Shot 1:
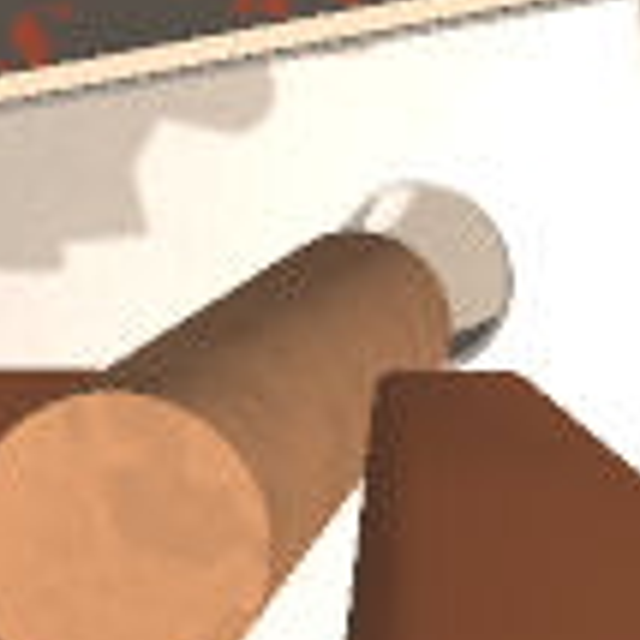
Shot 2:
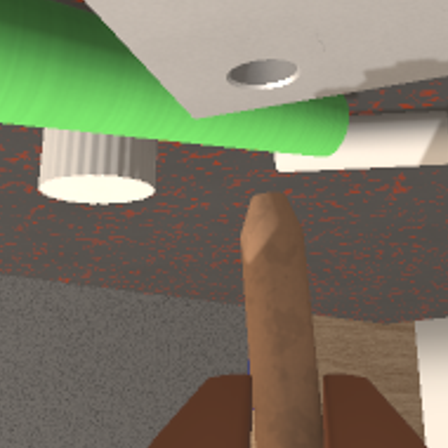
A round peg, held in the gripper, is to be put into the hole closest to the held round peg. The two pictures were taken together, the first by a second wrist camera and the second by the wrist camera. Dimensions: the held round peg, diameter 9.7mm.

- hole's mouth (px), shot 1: [414, 279]
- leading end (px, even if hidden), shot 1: [375, 307]
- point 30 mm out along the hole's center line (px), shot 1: [314, 378]
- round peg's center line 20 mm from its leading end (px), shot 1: [297, 379]
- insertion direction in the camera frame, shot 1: [0.09, -0.09, 0.99]
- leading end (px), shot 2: [268, 196]
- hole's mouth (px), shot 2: [263, 74]
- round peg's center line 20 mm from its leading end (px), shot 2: [280, 332]
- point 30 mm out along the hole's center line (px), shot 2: [282, 259]
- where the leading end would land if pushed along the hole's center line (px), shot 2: [257, 79]
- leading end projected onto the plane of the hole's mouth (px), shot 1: [432, 252]
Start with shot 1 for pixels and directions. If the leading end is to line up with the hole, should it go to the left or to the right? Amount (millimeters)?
1.2 mm left
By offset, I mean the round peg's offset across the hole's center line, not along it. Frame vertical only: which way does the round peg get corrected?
Toward the bottom
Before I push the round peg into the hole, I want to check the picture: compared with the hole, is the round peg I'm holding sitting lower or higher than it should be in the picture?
higher
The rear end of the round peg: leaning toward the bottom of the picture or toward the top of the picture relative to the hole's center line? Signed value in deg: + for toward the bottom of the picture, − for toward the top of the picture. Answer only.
-1
